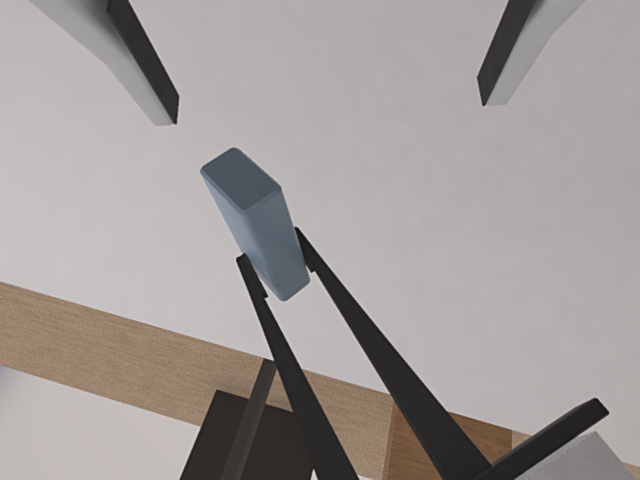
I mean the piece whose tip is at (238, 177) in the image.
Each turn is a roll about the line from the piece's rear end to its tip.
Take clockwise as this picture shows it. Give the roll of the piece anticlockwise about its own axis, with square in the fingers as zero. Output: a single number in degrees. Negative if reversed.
11

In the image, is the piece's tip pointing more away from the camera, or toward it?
Toward
